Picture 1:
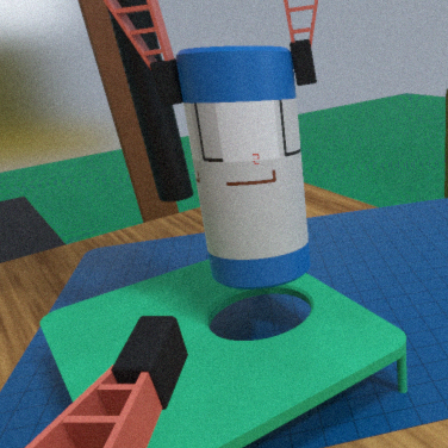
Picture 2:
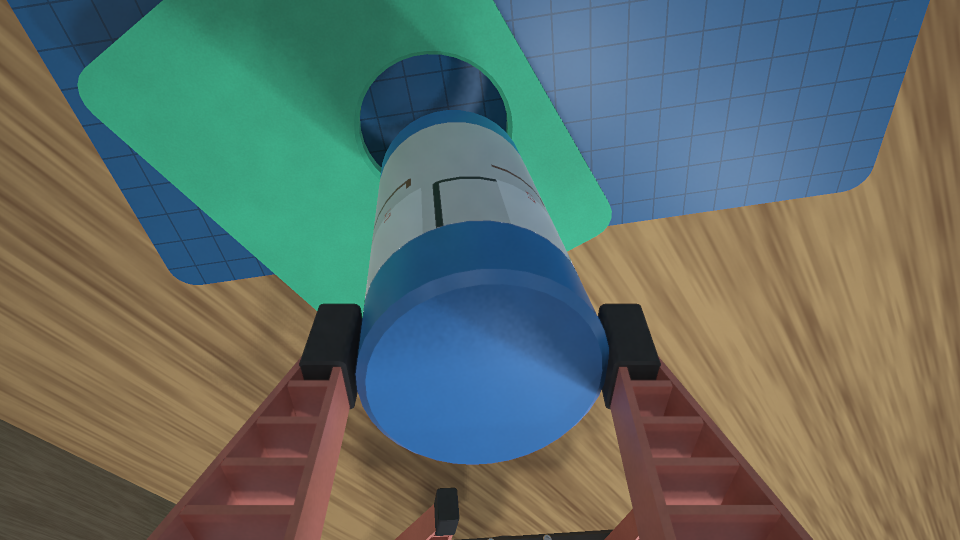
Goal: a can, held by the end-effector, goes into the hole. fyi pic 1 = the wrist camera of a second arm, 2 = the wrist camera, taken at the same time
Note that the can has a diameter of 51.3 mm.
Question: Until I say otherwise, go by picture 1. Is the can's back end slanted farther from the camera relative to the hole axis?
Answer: Yes

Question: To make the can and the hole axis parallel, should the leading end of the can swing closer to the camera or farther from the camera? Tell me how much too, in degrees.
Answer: 6° farther

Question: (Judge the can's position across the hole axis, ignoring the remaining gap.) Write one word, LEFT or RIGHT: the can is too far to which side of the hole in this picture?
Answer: RIGHT

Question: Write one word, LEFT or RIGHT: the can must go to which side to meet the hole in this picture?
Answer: LEFT

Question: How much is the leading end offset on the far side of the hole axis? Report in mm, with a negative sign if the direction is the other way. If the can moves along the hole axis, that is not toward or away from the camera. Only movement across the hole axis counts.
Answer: -7.6

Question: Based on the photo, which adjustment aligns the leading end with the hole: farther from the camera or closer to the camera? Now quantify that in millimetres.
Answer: 7.6 mm farther

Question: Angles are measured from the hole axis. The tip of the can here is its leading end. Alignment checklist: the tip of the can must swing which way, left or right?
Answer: right

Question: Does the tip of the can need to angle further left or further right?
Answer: Further right
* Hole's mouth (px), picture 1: (259, 309)
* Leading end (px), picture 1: (262, 272)
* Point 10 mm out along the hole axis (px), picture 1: (256, 294)
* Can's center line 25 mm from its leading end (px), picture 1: (256, 226)
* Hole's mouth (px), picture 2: (434, 132)
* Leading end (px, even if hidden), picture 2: (452, 179)
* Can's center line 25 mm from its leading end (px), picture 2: (457, 208)
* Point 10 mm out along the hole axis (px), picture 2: (434, 143)
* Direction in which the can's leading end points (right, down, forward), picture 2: [-0.10, -0.52, 0.85]
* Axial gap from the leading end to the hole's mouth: 26.6 mm
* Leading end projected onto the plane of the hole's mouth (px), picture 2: (450, 147)
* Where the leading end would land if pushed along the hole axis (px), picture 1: (270, 314)
